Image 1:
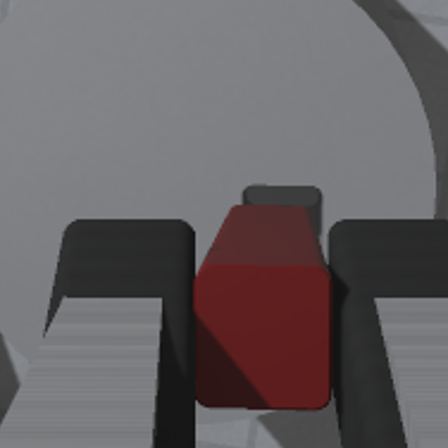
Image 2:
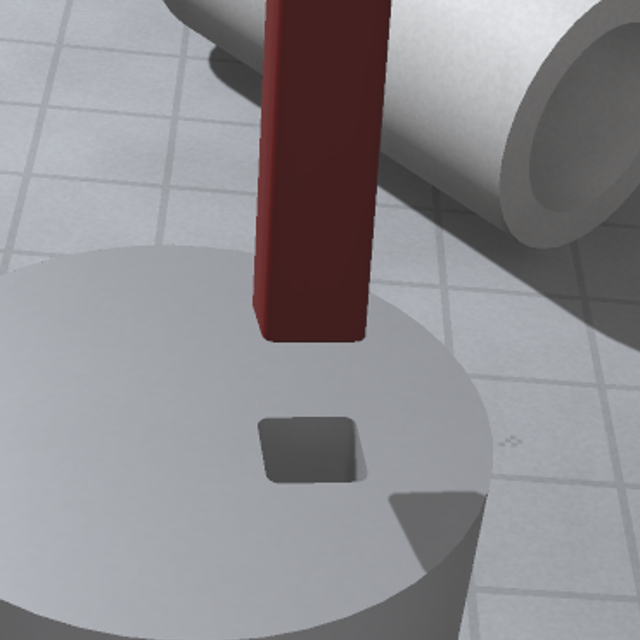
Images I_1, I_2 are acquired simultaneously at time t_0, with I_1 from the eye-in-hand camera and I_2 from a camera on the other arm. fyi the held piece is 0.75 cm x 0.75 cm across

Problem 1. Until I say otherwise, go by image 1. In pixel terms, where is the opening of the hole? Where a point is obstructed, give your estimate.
(282, 225)
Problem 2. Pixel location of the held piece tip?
(269, 248)
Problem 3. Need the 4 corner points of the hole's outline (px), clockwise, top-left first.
(241, 184), (323, 186), (322, 266), (241, 264)
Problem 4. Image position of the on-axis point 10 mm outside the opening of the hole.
(281, 258)
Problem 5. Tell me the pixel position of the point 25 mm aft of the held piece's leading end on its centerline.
(267, 275)
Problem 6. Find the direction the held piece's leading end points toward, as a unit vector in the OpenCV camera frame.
[0.05, 0.19, 0.98]
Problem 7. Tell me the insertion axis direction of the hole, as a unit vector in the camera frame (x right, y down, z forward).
[0.05, -0.04, 1.00]
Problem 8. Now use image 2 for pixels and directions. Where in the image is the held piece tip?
(308, 322)
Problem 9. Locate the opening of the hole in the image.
(312, 449)
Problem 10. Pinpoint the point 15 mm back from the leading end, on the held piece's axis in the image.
(320, 121)
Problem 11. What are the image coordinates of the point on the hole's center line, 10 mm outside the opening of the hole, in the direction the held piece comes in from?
(323, 345)
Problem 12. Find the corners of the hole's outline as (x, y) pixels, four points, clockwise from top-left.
(256, 417), (354, 416), (370, 481), (267, 484)
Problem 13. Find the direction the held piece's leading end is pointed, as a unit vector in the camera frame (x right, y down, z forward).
[-0.08, 0.88, 0.47]
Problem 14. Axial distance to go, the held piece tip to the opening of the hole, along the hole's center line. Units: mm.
11 mm
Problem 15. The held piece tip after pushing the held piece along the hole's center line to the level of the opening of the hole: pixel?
(295, 438)
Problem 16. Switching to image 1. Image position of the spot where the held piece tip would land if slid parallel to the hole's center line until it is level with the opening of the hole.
(270, 212)
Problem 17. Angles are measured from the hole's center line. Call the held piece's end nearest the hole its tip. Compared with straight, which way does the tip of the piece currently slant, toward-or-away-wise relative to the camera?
Away from the camera
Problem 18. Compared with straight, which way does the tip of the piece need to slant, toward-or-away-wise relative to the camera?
Toward the camera
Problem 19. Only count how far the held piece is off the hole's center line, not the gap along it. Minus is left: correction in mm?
1 mm
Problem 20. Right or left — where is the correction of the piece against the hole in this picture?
Right
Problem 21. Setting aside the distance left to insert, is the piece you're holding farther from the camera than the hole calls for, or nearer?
Nearer
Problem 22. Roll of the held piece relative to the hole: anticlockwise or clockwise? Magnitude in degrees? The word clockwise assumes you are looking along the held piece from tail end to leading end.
0°
